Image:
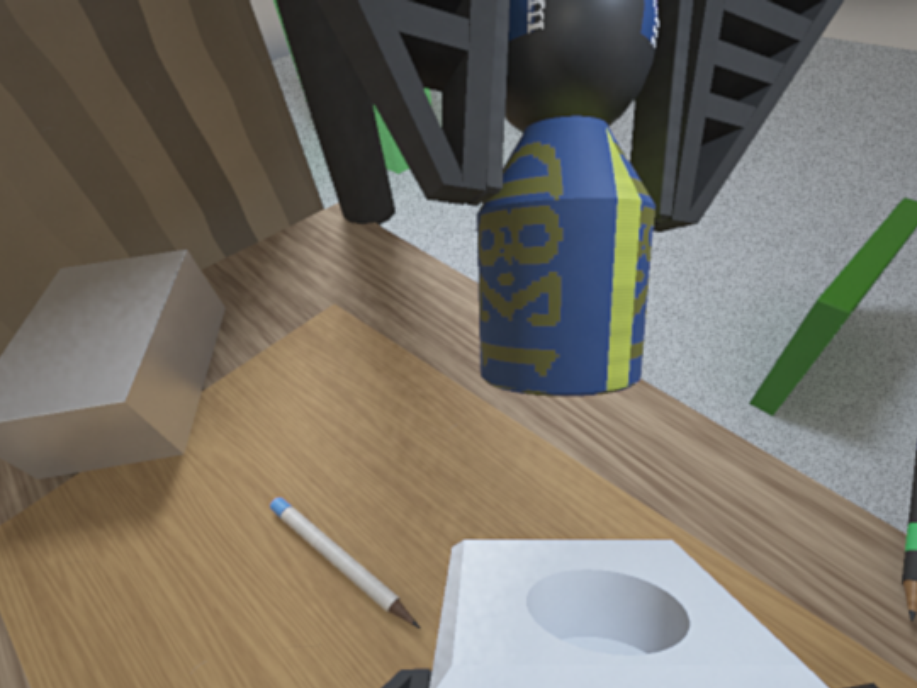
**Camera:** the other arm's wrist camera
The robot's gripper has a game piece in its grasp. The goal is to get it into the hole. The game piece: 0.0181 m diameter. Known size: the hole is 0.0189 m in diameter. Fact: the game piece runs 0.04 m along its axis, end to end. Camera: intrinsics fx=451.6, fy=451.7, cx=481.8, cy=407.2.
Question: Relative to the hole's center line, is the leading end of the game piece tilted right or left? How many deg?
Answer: Left, 1°
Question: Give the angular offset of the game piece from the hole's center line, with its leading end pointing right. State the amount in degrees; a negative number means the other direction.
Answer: -1
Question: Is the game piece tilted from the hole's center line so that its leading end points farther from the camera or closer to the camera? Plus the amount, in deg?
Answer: Farther, 11°
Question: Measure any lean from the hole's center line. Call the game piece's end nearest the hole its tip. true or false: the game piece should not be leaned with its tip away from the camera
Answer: true
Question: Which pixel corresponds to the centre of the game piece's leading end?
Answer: (558, 377)
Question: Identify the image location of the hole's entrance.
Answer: (604, 605)
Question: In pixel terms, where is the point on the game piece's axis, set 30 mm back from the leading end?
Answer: (566, 75)
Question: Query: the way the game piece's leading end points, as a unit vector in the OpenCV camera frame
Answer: [0.02, 0.96, 0.28]
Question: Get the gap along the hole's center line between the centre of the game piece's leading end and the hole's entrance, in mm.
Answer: 28 mm
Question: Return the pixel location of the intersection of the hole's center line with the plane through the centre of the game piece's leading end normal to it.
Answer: (611, 377)
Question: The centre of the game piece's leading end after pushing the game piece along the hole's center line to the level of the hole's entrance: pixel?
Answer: (554, 602)
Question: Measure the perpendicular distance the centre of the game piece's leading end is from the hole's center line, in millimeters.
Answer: 6 mm
